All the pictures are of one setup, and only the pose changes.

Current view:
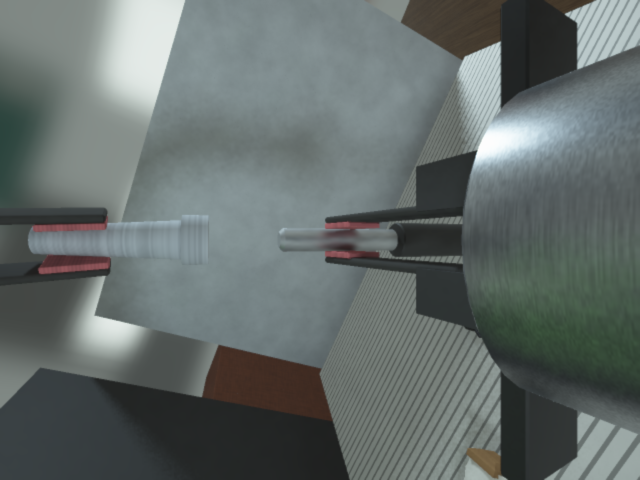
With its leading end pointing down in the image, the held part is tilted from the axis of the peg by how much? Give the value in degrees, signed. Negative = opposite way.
0
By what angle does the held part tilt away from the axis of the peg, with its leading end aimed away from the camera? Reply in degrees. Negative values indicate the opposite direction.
0
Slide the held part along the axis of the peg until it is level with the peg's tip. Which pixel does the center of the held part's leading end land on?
[278, 239]

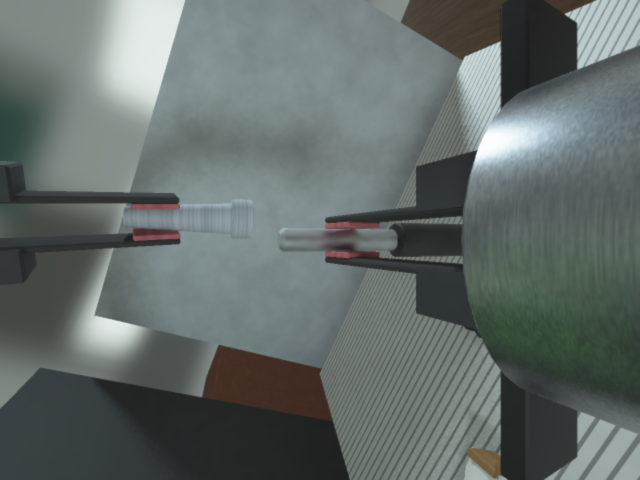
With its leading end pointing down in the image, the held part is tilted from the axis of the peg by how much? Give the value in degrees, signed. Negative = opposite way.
0
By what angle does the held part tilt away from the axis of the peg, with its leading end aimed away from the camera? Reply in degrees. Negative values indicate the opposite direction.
0
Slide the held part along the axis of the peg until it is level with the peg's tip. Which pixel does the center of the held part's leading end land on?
[266, 219]

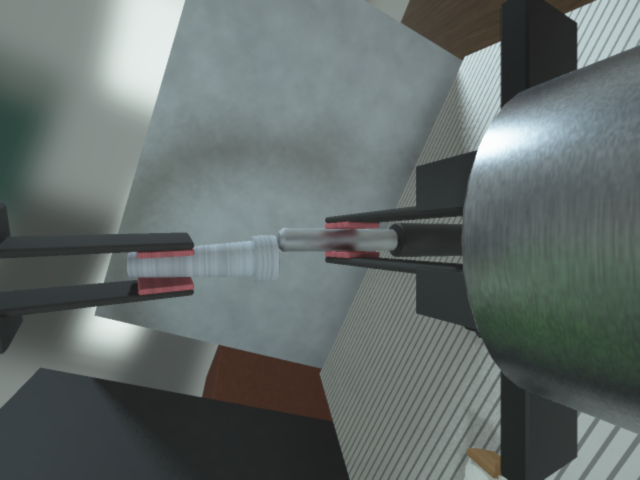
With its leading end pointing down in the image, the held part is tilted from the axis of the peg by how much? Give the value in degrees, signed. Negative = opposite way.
-2
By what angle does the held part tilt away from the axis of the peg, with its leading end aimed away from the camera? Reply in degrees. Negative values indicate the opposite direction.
0
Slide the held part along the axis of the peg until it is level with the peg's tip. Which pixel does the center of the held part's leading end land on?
[276, 257]
